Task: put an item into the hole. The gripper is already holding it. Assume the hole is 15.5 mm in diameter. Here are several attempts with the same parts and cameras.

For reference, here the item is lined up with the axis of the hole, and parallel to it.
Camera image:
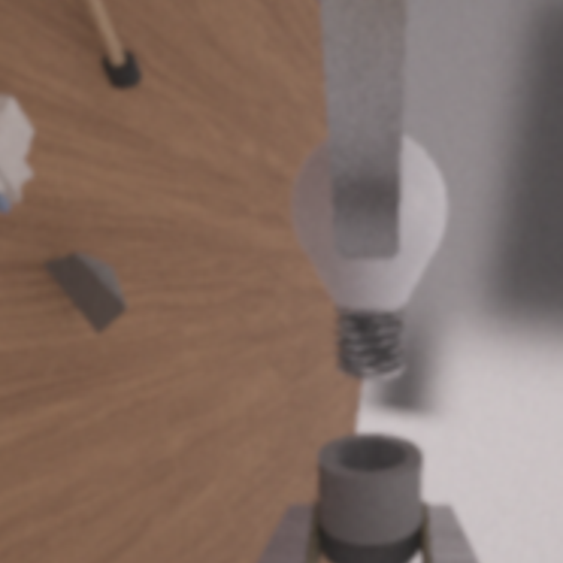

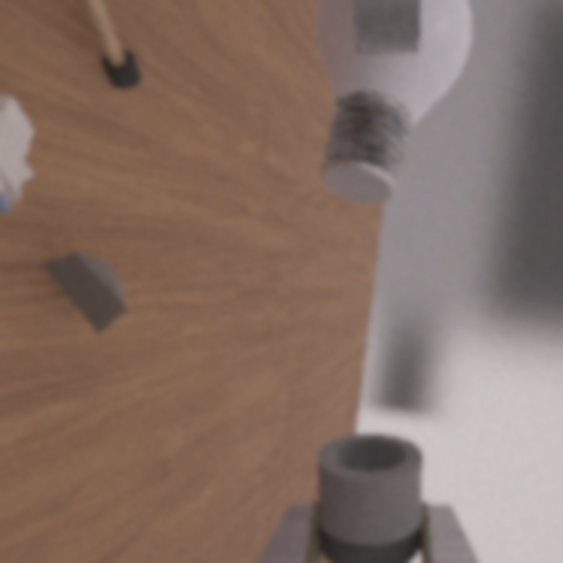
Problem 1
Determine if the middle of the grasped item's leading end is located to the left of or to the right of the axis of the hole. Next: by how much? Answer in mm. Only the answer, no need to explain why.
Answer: Left, 2.1 mm
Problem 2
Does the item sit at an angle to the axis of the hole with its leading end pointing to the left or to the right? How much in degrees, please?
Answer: Left, 13°
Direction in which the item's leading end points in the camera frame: [-0.20, 0.96, -0.18]

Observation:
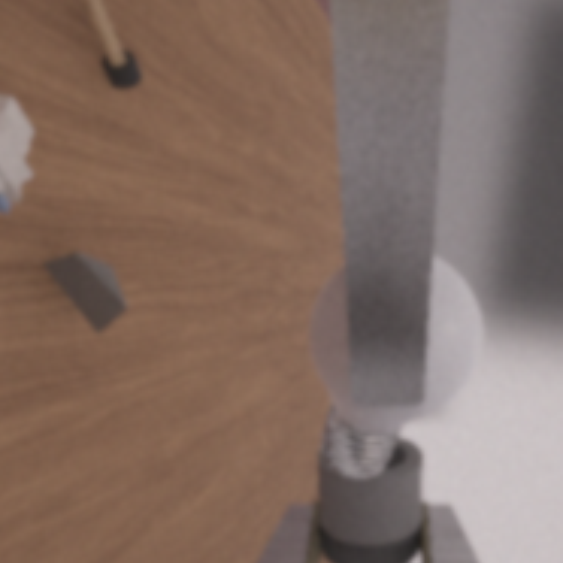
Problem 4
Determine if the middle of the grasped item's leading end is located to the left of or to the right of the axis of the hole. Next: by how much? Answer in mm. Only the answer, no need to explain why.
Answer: Left, 3.2 mm
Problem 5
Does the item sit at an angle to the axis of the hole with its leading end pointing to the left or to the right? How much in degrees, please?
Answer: Left, 13°
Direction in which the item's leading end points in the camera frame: [-0.27, 0.65, 0.71]

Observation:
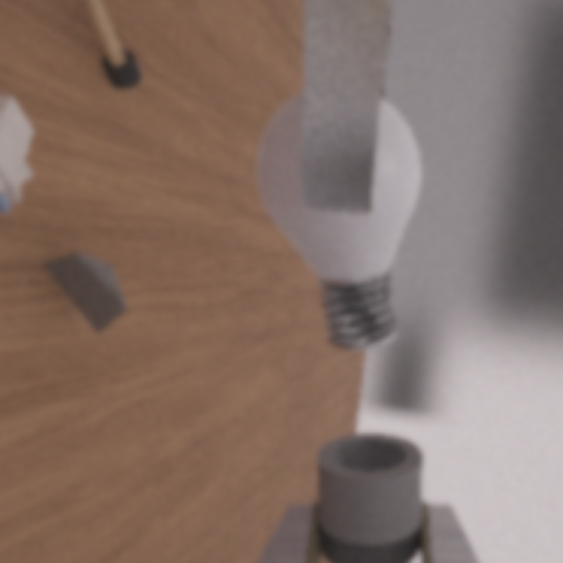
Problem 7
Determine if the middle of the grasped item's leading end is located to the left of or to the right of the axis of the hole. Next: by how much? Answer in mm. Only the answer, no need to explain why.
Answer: Left, 1.3 mm
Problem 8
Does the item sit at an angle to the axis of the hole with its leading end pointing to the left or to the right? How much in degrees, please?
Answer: Right, 7°
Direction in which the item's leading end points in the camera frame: [0.11, 0.87, 0.48]

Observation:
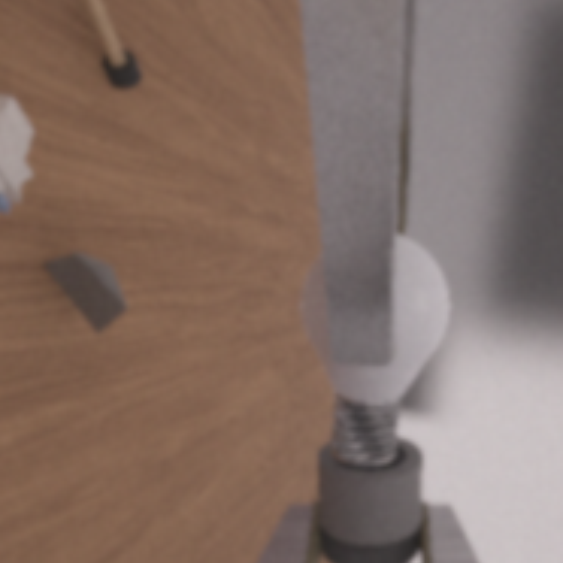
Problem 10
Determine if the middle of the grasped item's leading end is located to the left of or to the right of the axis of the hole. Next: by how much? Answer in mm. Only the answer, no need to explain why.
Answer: Left, 1.5 mm
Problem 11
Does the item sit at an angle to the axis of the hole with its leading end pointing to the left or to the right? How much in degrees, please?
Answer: Left, 5°
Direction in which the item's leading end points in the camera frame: [-0.09, 0.93, 0.36]

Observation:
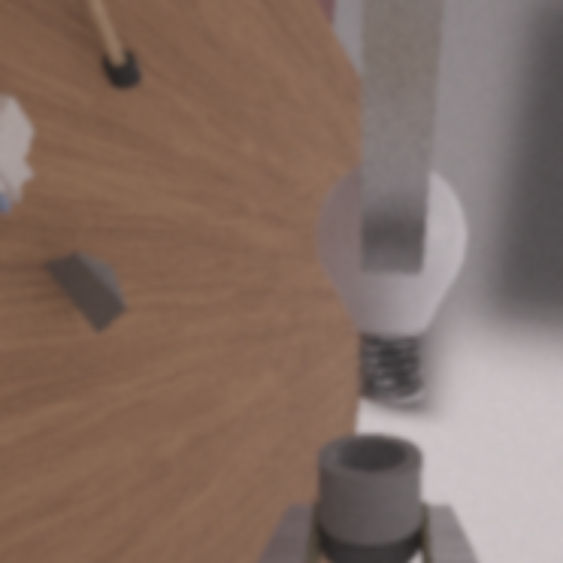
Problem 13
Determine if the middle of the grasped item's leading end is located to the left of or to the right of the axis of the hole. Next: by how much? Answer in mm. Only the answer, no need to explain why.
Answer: Right, 4.1 mm
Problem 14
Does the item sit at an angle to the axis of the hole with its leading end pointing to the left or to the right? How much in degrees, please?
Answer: 0°
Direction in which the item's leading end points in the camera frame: [-0.01, 0.95, 0.31]

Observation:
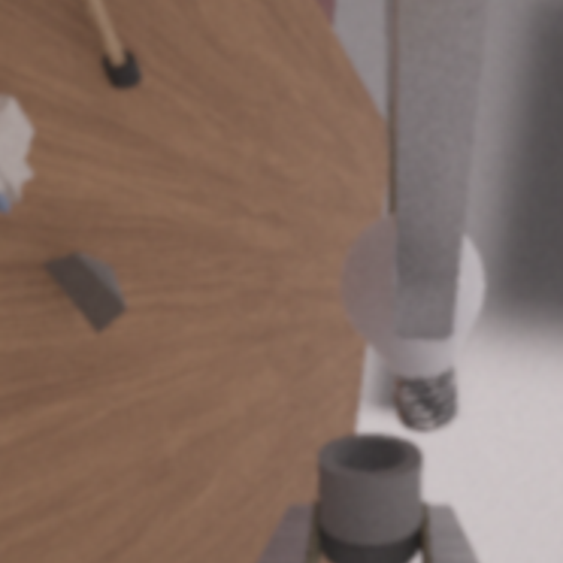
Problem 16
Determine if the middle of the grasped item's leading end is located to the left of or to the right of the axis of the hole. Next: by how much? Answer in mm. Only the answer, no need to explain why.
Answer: Right, 12.4 mm
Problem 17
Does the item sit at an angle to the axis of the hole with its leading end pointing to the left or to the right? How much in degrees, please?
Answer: Right, 8°
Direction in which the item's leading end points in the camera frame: [0.13, 0.84, 0.53]

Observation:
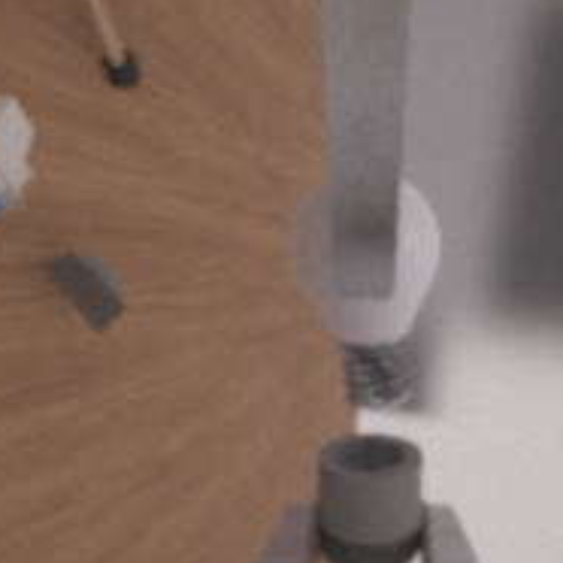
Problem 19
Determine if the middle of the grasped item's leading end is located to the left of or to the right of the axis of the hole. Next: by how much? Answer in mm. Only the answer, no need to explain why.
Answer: Right, 1.7 mm
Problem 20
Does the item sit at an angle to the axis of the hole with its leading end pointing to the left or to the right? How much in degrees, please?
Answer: Right, 5°
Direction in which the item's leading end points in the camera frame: [0.07, 0.91, 0.40]
